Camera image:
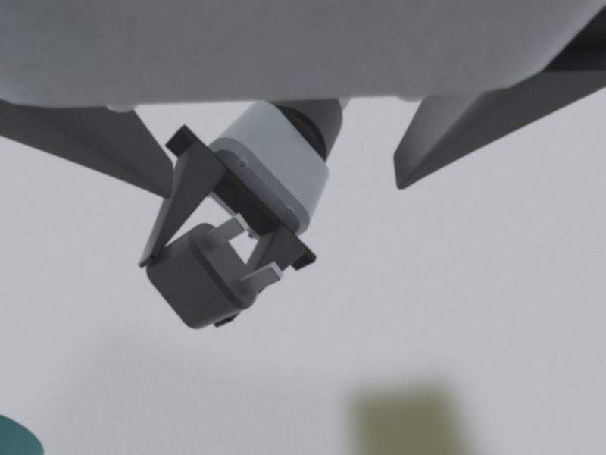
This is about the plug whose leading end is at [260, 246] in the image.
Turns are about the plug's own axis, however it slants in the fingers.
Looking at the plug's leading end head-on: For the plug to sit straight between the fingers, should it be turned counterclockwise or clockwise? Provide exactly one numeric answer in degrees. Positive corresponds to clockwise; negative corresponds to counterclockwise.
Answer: -12
